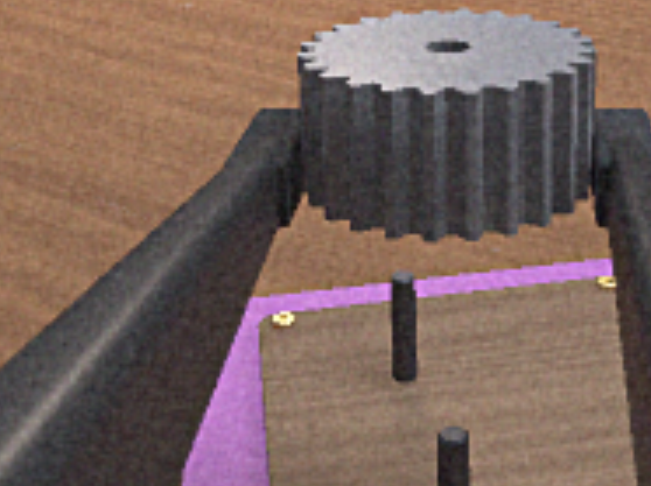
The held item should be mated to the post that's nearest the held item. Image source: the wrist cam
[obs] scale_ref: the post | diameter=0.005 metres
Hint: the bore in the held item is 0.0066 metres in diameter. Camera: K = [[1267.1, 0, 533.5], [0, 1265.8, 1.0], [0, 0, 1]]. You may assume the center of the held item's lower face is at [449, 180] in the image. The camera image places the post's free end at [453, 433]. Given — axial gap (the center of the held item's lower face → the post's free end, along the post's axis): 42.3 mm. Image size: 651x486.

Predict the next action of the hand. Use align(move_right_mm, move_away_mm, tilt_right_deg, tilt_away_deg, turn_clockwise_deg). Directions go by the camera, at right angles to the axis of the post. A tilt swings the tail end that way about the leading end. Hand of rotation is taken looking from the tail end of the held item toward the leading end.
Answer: align(-0.2, 0.2, 0, 0, 0)
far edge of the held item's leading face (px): [448, 135]
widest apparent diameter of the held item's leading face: 259 px
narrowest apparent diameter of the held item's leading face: 100 px
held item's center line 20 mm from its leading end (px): [448, 50]
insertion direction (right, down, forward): [0.00, 0.97, 0.25]
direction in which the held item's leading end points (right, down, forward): [0.00, 0.97, 0.25]
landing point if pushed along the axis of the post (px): [454, 434]
